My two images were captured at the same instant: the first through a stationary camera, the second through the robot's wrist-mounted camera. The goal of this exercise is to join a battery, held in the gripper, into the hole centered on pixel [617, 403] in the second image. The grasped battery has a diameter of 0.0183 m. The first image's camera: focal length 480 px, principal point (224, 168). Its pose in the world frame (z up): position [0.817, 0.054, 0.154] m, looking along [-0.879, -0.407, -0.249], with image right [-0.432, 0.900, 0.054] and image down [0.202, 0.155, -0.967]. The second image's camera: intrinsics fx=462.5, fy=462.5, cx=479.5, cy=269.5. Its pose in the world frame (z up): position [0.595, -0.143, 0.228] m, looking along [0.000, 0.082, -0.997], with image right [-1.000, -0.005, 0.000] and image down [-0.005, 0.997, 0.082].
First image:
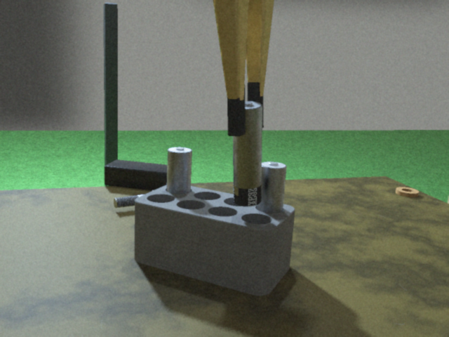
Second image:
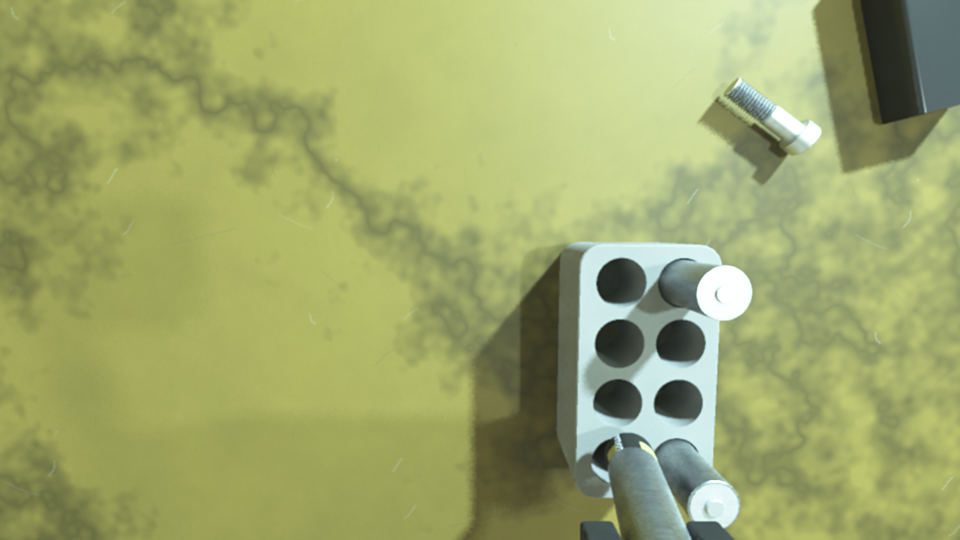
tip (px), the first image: (247, 200)
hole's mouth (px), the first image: (222, 211)
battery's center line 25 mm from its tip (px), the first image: (247, 165)
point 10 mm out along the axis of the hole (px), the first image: (223, 197)
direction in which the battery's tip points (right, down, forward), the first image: [0.02, 0.92, 0.39]
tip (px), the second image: (628, 454)
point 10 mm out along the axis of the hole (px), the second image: (625, 412)
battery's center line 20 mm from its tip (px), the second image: (637, 482)
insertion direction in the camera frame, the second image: [0.00, -0.08, 1.00]
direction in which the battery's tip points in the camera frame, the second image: [0.17, -0.08, 0.98]
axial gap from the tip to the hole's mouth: 10 mm
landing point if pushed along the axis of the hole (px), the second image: (620, 442)
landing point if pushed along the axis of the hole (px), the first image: (246, 215)
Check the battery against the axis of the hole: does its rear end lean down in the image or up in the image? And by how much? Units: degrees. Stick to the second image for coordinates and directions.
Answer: 0.0 degrees
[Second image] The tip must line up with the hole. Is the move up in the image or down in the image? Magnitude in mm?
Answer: 17 mm up
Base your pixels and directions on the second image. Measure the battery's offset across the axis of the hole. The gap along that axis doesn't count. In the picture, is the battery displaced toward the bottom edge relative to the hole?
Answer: Yes
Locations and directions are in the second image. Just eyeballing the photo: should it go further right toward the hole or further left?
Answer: It should go further left.
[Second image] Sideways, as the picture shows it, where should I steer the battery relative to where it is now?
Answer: Further left
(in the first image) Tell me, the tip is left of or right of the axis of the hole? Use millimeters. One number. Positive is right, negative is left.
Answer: 16
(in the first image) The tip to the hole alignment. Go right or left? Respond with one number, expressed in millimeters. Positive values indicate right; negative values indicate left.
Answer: -16
